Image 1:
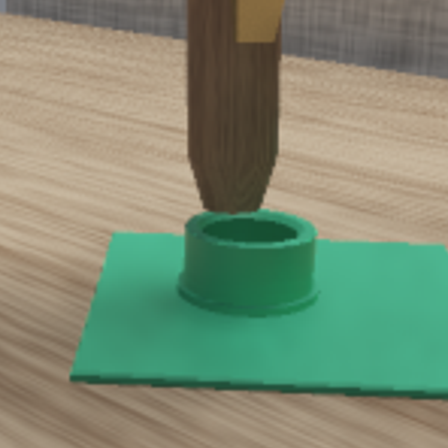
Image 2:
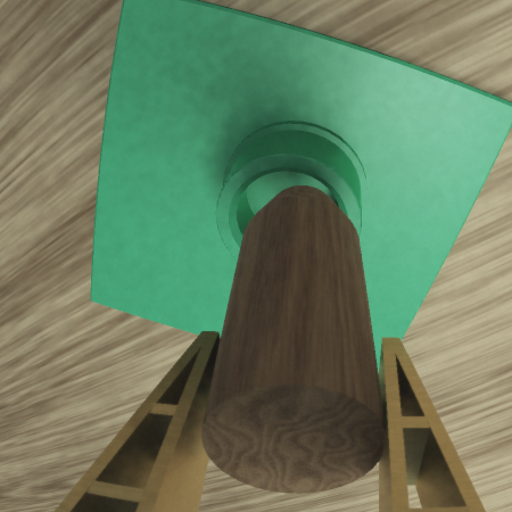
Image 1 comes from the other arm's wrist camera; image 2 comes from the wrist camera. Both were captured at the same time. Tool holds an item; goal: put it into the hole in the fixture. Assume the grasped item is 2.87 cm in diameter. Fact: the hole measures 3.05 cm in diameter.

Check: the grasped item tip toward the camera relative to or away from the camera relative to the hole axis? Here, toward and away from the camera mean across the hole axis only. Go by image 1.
away
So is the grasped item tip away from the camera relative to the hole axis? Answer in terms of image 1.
yes
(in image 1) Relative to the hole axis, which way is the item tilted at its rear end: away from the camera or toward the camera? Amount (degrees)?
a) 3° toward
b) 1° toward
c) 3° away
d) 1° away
c
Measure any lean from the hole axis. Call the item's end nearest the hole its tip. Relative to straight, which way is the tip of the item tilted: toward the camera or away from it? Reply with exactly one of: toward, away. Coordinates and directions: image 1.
toward
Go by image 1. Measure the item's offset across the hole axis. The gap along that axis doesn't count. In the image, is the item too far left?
Yes
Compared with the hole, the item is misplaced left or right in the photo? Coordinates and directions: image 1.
Left
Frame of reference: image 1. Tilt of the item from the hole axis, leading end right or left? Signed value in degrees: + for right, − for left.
2
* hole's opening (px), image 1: (251, 226)
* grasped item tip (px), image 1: (231, 207)
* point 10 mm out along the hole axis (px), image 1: (252, 196)
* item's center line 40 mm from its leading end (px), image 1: (233, 80)
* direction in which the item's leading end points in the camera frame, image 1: [0.02, 0.95, 0.31]
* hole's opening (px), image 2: (287, 222)
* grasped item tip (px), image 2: (302, 216)
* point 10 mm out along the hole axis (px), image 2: (283, 241)
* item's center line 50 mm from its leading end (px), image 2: (297, 341)
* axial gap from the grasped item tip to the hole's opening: 5 mm
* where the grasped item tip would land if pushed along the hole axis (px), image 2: (303, 207)
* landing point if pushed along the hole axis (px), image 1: (231, 222)
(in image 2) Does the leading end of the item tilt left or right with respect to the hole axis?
left
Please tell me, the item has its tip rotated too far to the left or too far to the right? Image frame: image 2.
Too far to the left.
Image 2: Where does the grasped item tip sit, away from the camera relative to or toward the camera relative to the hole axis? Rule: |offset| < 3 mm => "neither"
toward
